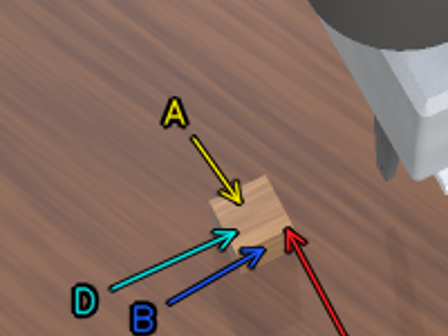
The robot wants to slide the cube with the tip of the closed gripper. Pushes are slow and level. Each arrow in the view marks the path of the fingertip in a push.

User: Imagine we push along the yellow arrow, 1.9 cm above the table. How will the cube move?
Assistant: It slides along with almost no turn.
